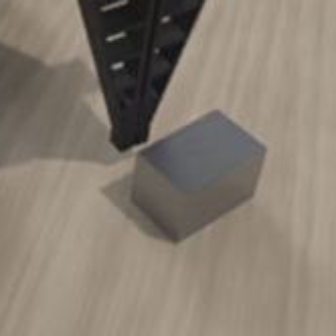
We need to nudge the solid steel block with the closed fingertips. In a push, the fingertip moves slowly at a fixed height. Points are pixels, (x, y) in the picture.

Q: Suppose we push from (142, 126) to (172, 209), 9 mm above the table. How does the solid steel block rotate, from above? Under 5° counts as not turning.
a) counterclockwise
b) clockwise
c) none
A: a
